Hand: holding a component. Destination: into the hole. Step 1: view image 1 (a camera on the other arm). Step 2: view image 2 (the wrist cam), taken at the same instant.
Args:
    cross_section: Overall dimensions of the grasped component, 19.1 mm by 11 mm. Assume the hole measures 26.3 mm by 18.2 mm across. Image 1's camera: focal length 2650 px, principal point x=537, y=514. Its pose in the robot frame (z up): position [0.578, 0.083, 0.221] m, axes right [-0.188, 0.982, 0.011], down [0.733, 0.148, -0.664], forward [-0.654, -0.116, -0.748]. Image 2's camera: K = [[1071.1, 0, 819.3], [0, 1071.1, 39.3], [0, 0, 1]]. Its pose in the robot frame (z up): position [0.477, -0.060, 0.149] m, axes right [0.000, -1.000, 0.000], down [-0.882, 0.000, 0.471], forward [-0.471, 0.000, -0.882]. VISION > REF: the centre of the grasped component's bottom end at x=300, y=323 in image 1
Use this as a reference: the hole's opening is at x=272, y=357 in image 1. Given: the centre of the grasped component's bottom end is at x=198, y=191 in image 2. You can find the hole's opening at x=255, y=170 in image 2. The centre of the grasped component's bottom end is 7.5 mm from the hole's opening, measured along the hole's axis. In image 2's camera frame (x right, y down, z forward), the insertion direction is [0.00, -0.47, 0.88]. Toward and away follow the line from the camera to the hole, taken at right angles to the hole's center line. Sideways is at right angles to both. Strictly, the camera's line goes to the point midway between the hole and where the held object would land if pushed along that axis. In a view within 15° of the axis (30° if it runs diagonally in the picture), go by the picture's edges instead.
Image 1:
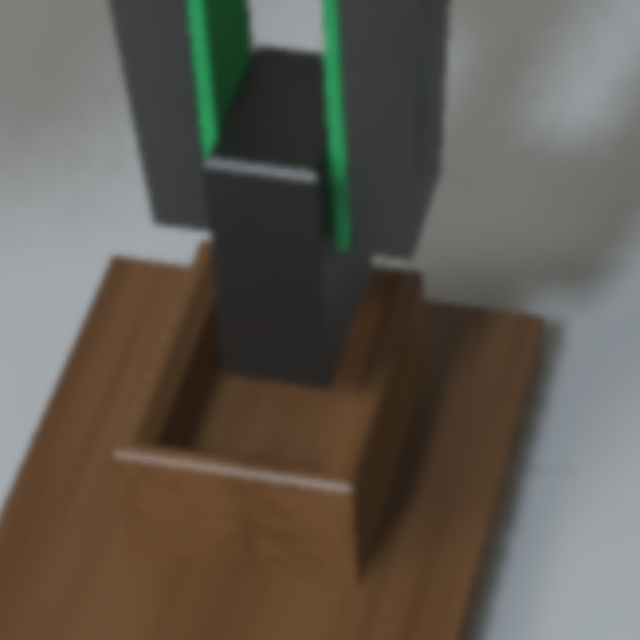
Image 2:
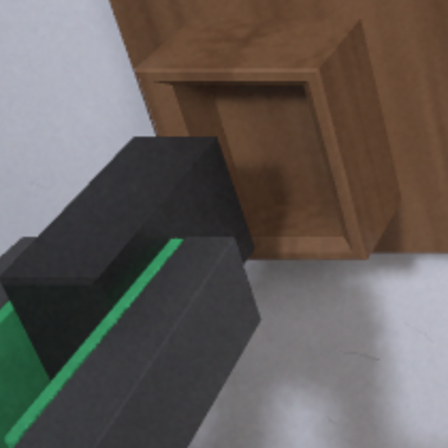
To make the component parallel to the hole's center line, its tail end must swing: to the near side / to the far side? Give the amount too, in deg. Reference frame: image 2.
Near side, 1°
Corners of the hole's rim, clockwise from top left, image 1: x=222, y=262, x=385, y=285, x=326, y=460, x=154, y=434
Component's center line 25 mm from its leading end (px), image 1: x=287, y=130
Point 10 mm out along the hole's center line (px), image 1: x=266, y=288
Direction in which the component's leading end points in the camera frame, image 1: [-0.02, 0.69, 0.73]
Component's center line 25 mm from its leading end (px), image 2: x=90, y=326
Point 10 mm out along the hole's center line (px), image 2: x=221, y=213
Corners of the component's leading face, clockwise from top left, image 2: x=141, y=137, x=216, y=137, x=252, y=242, x=181, y=242
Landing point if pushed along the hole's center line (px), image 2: x=225, y=160
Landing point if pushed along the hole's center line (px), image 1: x=304, y=374

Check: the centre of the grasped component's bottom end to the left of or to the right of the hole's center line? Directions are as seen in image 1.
Right

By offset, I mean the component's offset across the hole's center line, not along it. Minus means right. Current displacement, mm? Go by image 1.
-3.1 mm

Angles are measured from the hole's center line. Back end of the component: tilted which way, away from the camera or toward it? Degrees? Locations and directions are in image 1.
Away from the camera, 2°

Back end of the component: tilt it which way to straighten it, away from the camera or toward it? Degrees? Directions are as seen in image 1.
Toward the camera, 2°
